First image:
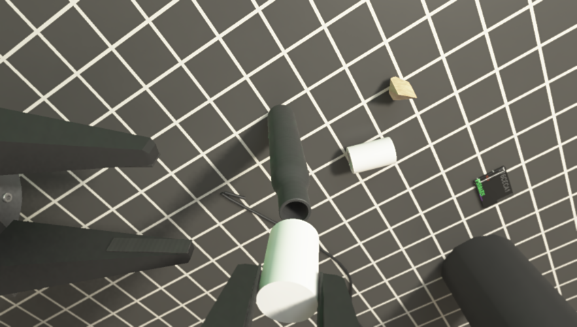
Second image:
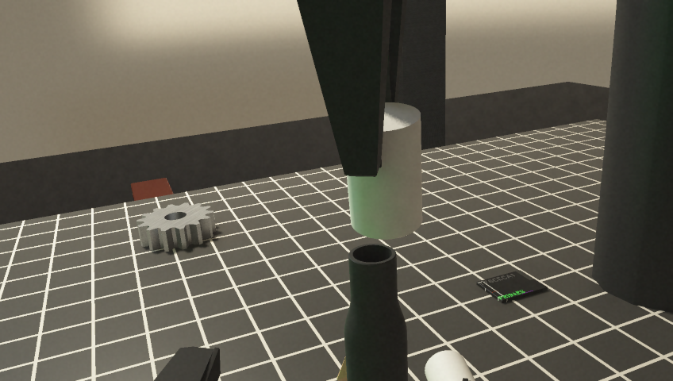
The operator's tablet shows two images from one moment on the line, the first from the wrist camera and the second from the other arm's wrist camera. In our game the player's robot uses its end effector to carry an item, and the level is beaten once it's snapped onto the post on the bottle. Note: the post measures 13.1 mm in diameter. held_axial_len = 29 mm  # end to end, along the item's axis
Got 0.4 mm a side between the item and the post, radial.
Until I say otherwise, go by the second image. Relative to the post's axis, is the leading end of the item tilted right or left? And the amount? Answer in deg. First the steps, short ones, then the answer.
Leading end at [386, 220]
20 mm back along its center line: [382, 150]
If it were straight, that would be at [384, 146]
The difference has a component of 1.7 px left
At about 4.05 px/mm, that's 1.7 / 4.05 = 0.4 mm
Its back end leans asin(0.4 / 20) = 1° that way, so its leading end points right
So: Right, 1°
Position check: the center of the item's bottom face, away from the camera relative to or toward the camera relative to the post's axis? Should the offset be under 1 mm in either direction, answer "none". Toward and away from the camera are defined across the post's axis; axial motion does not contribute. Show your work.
The second image: leading end at [386, 220], post at [372, 253]
The first image: leading end at [294, 238], post at [295, 212]
Let g be the gap along the axis, d the offset away from the second image's camera, and s the offset to the right in the second image
s ≈ 4.1 mm
In the second image it looks 8.5 mm out along the axis: 0.9 g + 0.44 d - 0.01 s = 8.5
In the first image it looks -1.9 mm across the axis (right is positive): 1.0 d - 0.03 s = -1.9
Solving: g = 10.4 mm, d = -1.8 mm
So: Toward
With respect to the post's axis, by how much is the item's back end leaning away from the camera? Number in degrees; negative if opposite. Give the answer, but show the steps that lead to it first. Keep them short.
Leading end at [386, 220]
20 mm back along its center line: [382, 150]
If it were straight, that would be at [384, 146]
The difference has a component of 3.5 px toward the camera
At about 1.07 px/mm, that's 3.5 / 1.07 = 3.3 mm
Its back end leans asin(3.3 / 20) = 9° that way, so its leading end points away from the camera
So: -9
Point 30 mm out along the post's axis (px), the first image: [303, 269]
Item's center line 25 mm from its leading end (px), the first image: [288, 292]
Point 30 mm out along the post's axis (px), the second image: [367, 146]
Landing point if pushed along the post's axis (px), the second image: [387, 255]
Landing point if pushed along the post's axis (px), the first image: [291, 220]
